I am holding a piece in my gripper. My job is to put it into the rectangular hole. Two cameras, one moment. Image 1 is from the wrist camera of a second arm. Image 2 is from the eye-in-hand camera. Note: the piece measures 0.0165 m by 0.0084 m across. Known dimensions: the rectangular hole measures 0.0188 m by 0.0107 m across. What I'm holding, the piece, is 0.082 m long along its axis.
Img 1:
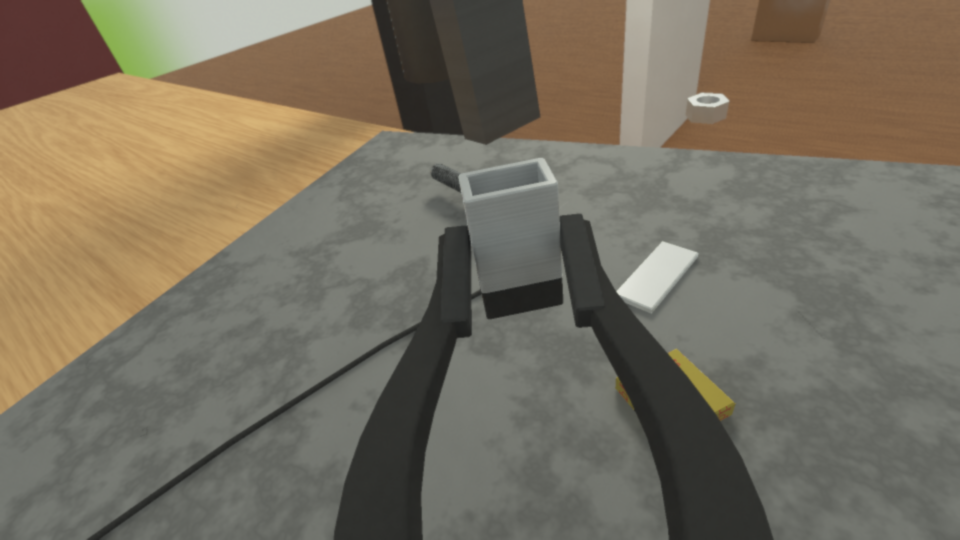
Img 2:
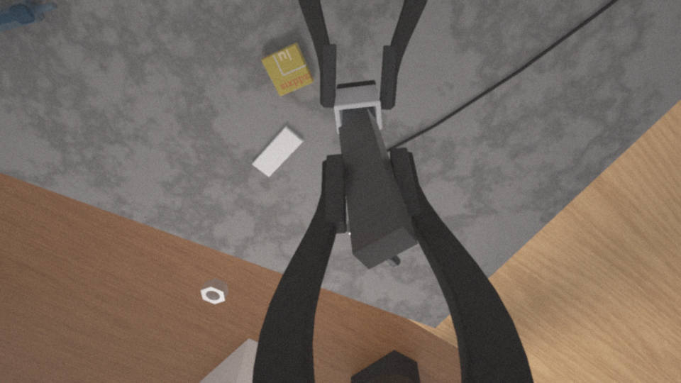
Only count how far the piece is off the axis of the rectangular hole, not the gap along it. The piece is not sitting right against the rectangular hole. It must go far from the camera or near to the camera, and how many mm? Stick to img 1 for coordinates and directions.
Far from the camera, by 2.1 mm.
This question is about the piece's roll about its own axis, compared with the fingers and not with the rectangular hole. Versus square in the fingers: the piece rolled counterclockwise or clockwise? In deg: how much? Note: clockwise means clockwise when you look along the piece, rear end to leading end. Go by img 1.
30° counterclockwise
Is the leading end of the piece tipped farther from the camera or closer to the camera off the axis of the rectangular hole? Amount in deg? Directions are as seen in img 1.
3° closer
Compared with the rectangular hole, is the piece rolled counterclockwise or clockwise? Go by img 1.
counterclockwise
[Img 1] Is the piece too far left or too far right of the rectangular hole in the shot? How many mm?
Right, 0.8 mm
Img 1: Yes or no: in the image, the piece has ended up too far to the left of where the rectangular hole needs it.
No
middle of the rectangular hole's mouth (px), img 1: (505, 178)
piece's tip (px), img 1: (502, 128)
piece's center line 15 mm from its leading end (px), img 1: (489, 61)
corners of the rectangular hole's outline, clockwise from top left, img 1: (467, 175), (536, 161), (546, 180), (472, 195)
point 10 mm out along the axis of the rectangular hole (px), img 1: (501, 141)
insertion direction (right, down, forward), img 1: [0.15, 0.77, 0.62]
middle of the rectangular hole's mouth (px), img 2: (358, 118)
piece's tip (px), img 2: (357, 124)
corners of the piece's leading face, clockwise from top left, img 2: (338, 127), (366, 107), (376, 120), (348, 140)
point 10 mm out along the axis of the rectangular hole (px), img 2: (358, 125)
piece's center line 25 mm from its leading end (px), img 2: (363, 149)
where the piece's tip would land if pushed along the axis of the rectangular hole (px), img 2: (357, 114)
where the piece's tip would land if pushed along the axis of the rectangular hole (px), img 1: (509, 181)
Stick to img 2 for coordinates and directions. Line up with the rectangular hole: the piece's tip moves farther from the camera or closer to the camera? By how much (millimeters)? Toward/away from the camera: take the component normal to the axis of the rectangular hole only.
2.1 mm farther
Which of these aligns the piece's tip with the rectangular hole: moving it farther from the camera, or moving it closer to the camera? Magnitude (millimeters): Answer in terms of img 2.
2.1 mm farther
